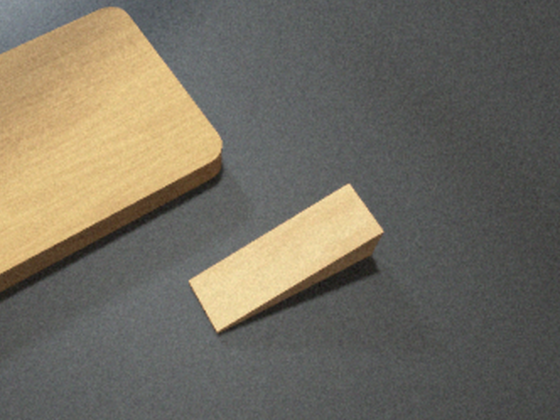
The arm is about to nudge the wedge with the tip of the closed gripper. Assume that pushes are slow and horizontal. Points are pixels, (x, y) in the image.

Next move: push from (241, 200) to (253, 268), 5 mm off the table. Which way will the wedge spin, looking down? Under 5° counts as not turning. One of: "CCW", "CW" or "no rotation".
CCW
